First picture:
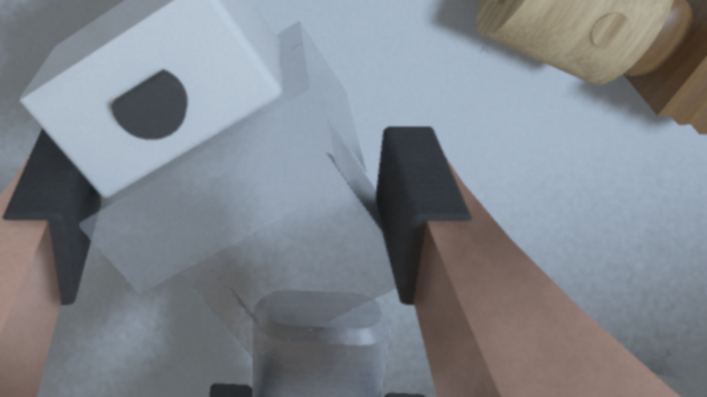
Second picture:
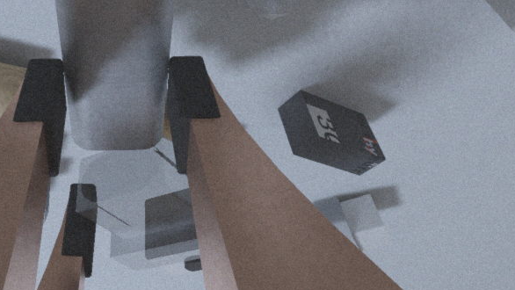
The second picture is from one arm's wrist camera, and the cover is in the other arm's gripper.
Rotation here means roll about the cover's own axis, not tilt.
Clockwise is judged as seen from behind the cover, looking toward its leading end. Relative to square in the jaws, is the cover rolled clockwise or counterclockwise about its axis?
Clockwise
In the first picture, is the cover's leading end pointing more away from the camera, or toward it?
Away
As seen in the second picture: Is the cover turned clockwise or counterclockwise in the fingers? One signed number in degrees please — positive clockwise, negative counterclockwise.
-2
